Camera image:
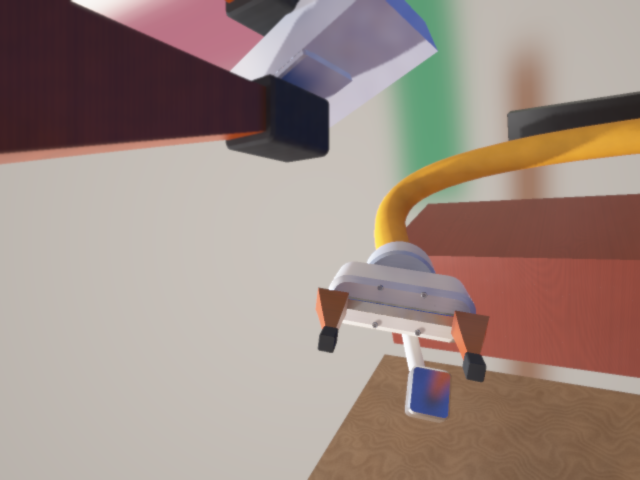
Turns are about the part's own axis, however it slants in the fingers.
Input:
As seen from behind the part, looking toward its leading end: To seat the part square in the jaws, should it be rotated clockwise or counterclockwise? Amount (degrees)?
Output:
22° clockwise
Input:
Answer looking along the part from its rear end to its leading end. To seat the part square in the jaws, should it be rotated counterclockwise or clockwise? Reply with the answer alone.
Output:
clockwise
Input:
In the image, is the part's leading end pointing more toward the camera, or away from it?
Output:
away
